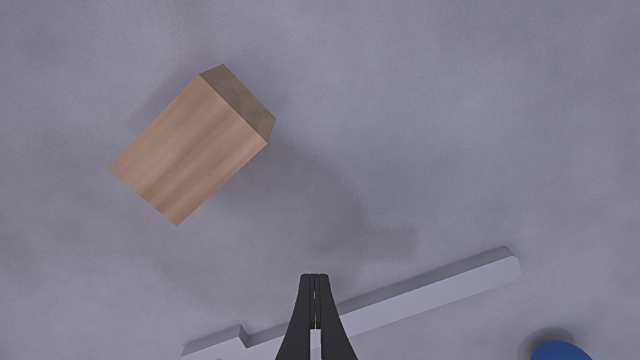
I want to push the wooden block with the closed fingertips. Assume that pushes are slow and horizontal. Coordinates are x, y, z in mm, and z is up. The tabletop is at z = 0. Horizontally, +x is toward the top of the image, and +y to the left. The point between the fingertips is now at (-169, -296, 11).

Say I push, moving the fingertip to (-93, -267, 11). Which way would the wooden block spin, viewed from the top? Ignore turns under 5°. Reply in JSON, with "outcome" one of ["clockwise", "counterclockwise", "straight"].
{"outcome": "counterclockwise"}

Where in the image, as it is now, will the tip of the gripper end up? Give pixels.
(235, 107)

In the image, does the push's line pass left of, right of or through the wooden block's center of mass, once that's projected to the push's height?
Right of it
